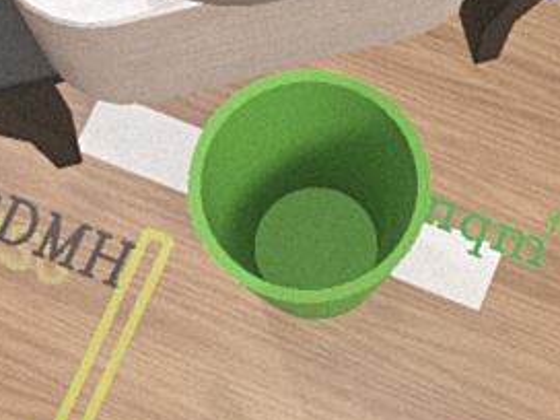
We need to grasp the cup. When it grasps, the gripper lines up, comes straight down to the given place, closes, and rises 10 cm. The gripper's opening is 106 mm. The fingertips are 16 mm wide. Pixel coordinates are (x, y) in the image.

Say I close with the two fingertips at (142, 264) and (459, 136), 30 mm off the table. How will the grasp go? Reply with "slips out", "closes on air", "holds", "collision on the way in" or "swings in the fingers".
holds
